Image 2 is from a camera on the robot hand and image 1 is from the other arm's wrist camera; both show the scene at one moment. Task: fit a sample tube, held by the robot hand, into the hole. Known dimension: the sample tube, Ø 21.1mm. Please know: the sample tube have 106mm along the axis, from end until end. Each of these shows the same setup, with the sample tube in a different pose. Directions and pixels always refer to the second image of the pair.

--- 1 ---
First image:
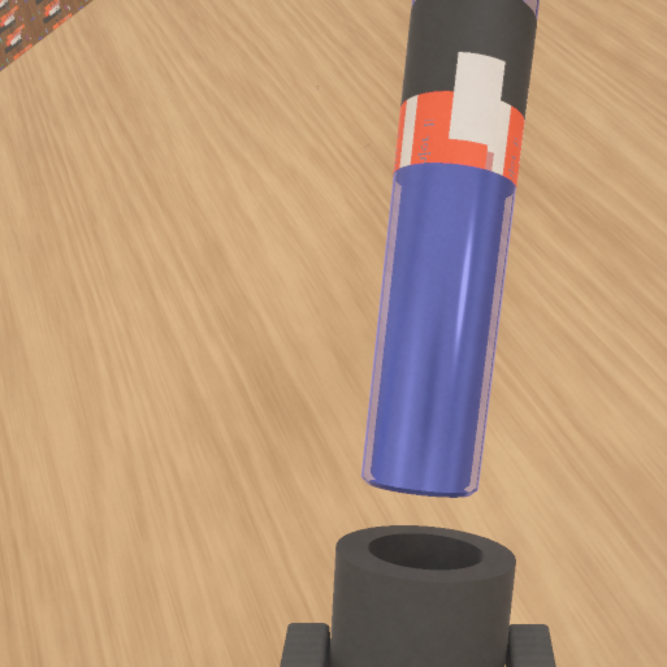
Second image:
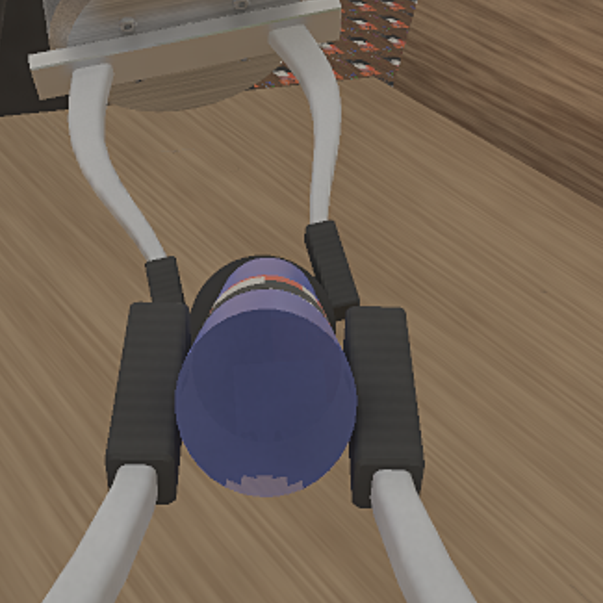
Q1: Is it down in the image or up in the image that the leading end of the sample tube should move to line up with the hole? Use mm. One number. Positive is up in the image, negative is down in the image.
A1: -5.5
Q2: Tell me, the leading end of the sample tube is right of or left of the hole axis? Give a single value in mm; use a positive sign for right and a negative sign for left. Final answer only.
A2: 1.1
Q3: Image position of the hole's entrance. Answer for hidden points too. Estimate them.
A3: x=262, y=330
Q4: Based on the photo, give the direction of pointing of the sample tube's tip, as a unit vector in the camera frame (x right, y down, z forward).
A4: [0.00, 0.13, 0.99]

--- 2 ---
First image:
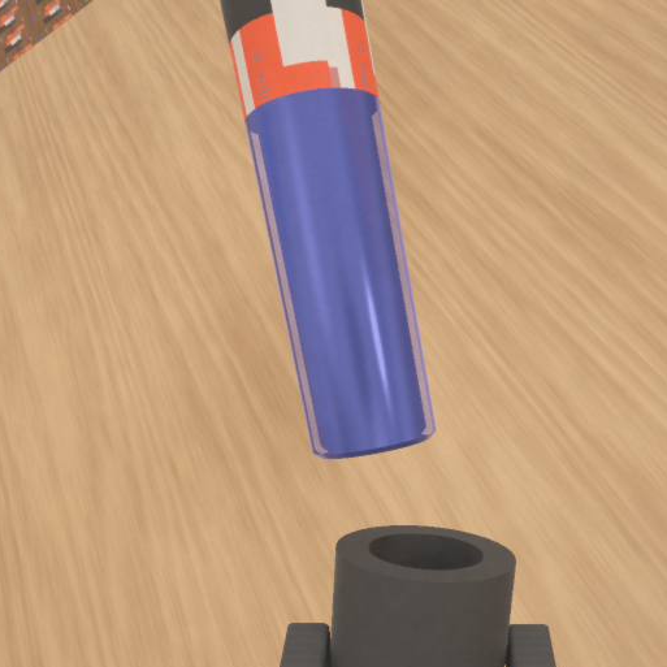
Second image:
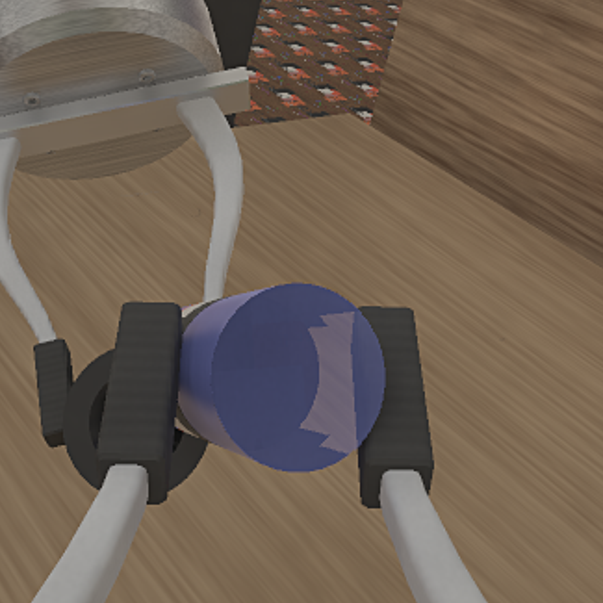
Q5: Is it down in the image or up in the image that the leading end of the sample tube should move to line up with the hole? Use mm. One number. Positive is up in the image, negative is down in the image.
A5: -13.4
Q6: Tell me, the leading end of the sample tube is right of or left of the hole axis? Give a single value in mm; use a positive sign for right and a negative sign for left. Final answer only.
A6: 7.5
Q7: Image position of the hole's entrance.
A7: x=136, y=420
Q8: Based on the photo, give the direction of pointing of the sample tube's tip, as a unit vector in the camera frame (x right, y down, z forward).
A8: [-0.25, 0.26, 0.93]

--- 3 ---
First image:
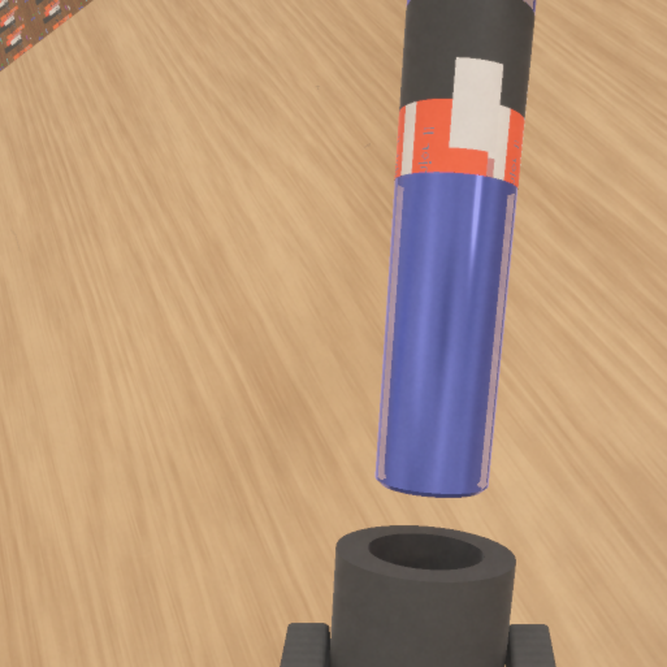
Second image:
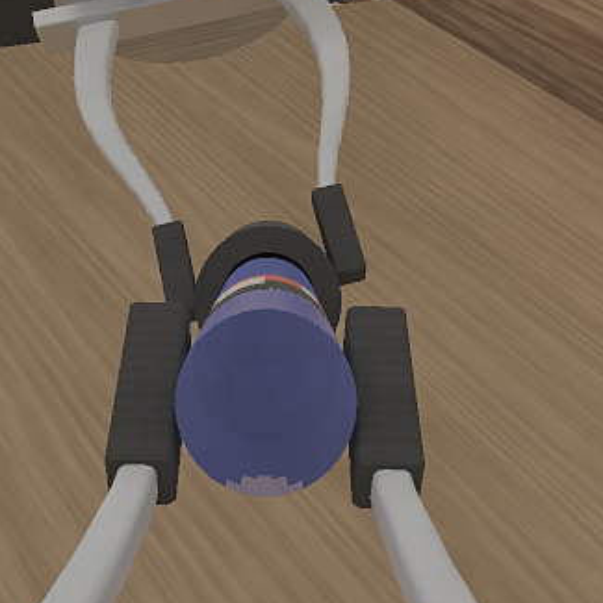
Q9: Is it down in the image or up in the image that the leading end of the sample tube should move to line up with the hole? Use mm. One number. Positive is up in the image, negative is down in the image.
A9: 0.0
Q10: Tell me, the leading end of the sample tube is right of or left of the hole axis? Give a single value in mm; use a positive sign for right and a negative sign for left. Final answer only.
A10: 0.0
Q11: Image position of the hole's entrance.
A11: x=267, y=300
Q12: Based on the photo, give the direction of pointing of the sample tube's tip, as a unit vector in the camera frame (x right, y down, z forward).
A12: [0.00, 0.13, 0.99]

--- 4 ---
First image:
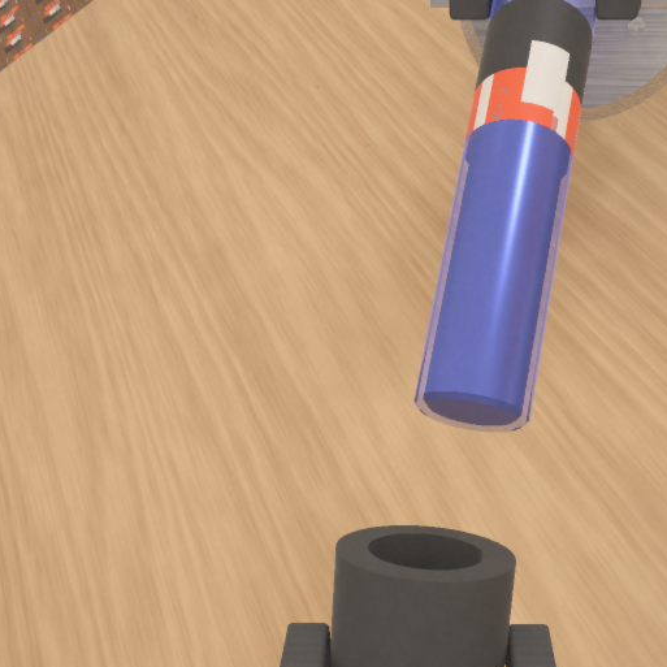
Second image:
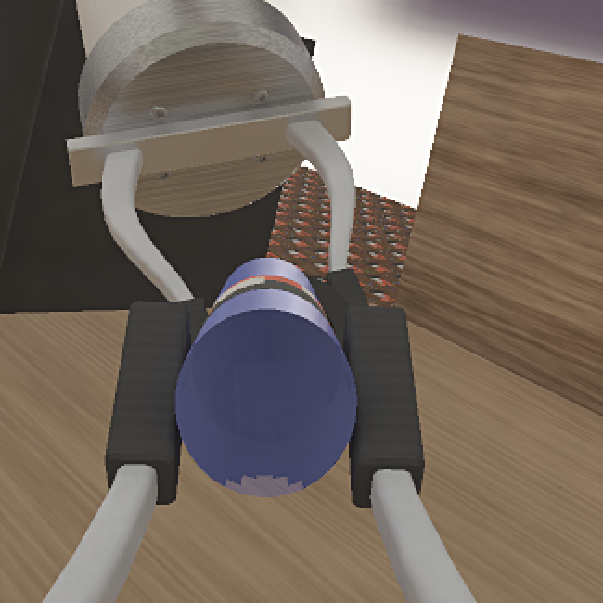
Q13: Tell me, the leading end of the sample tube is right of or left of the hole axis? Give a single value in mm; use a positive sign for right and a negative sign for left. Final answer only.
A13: -6.2
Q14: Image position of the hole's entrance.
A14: x=290, y=340
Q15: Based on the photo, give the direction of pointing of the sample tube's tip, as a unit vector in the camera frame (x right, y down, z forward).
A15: [0.00, 0.13, 0.99]

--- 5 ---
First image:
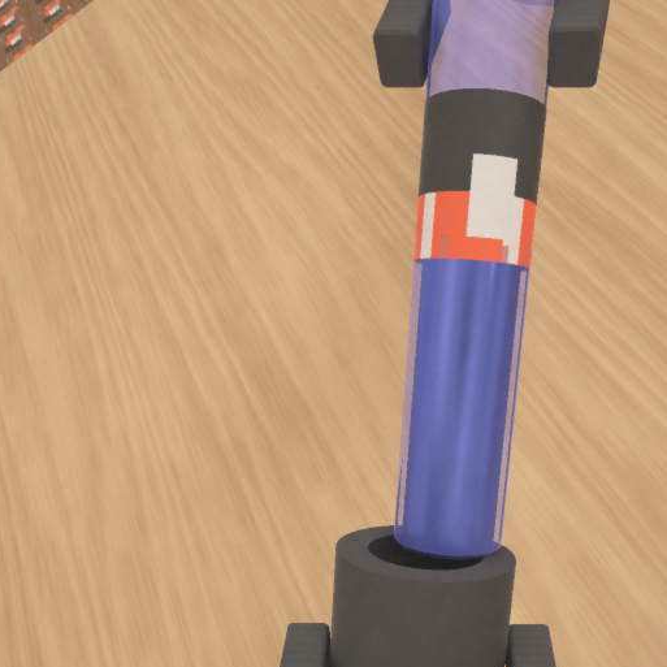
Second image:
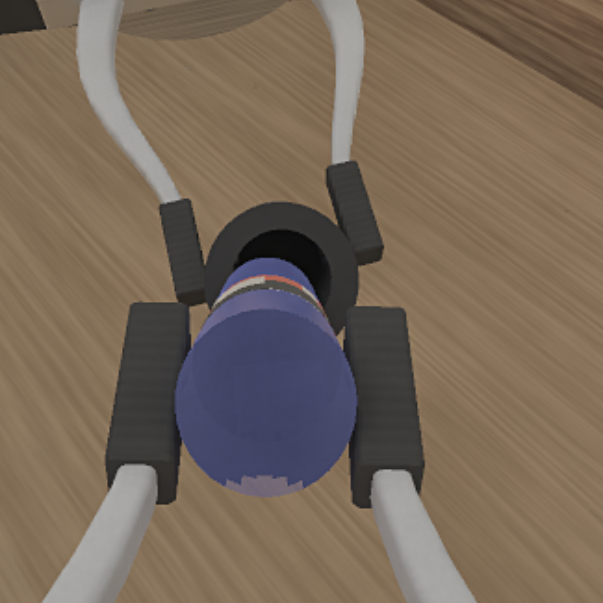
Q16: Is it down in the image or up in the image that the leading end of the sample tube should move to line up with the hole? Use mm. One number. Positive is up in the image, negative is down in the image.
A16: 5.6
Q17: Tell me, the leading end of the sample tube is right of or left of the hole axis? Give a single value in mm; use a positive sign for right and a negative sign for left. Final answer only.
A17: -3.0
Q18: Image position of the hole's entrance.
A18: x=281, y=280
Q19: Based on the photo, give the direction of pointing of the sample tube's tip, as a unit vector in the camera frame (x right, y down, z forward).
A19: [0.00, 0.13, 0.99]
